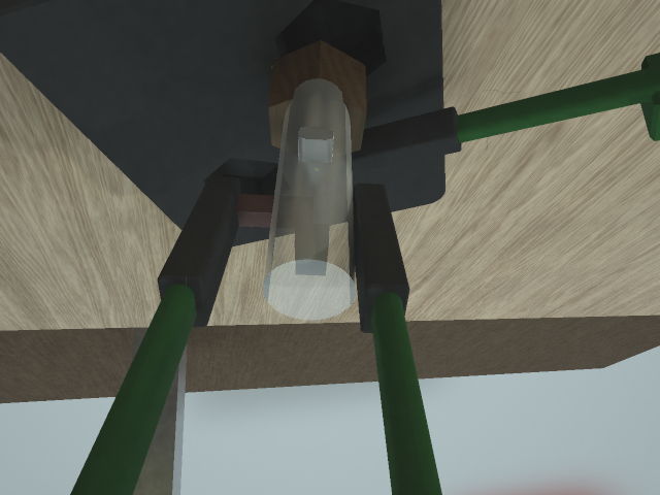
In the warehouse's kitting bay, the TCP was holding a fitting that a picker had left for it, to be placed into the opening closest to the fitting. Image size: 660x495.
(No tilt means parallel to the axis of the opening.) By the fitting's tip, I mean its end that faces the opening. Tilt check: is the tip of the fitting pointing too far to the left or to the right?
right
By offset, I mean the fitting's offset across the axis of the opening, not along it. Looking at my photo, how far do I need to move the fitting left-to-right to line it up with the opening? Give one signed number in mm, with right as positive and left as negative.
+5.3 mm
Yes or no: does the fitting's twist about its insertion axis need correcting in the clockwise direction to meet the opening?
No
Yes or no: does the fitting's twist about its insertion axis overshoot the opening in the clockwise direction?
Yes
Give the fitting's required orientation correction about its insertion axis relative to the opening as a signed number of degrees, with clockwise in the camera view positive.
-16°
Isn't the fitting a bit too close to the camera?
No
